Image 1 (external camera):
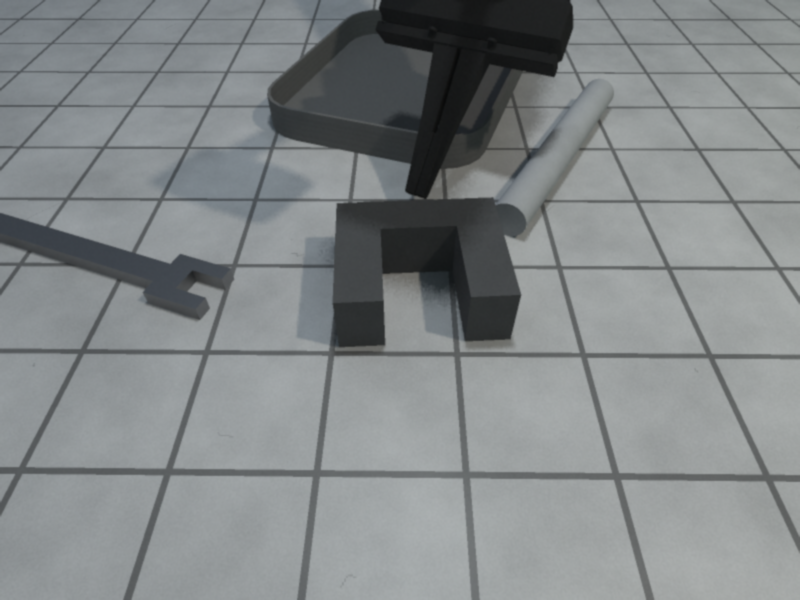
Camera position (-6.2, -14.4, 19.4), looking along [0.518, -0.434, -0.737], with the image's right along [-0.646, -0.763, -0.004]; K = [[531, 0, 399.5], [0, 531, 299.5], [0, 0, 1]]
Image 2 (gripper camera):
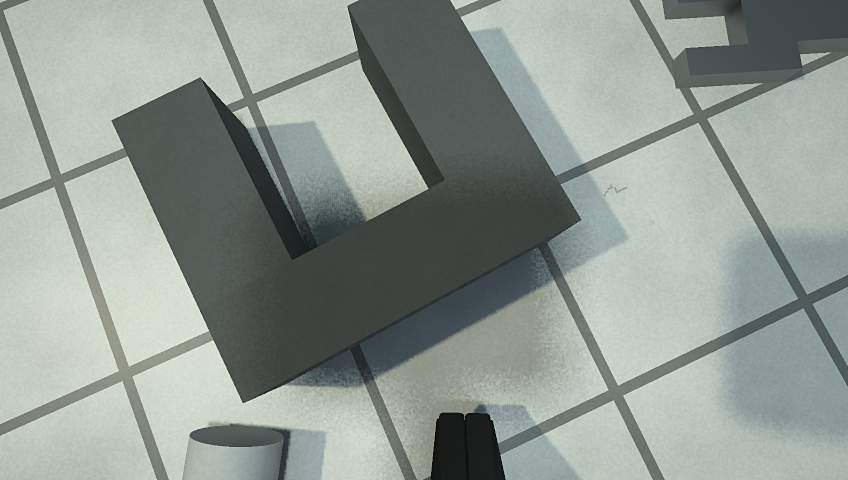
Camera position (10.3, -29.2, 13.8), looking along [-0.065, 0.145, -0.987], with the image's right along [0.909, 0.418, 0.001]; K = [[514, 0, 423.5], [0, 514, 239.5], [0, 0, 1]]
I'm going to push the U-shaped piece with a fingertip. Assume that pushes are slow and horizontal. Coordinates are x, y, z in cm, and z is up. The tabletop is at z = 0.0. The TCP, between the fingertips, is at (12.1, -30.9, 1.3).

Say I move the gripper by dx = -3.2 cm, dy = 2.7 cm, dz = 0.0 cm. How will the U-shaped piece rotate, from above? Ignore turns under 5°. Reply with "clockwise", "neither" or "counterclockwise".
neither

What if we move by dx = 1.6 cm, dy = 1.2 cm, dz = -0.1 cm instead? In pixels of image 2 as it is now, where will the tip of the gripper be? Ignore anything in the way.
(546, 404)
